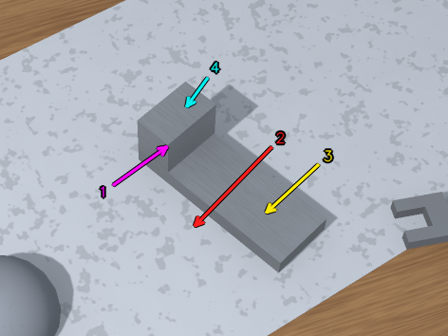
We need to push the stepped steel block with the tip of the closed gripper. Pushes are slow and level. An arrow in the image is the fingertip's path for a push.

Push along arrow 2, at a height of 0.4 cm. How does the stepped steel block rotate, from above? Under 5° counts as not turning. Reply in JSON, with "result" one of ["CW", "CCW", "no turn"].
{"result": "CW"}
